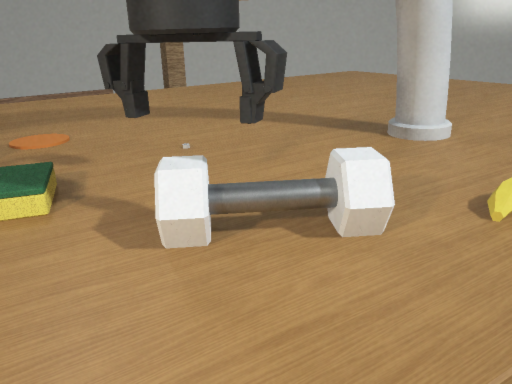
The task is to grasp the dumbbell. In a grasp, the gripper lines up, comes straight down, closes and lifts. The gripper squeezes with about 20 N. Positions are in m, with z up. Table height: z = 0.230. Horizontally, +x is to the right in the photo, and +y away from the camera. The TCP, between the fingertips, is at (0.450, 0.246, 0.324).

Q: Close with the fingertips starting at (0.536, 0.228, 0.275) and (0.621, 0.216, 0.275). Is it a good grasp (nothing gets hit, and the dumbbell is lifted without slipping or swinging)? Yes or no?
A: No
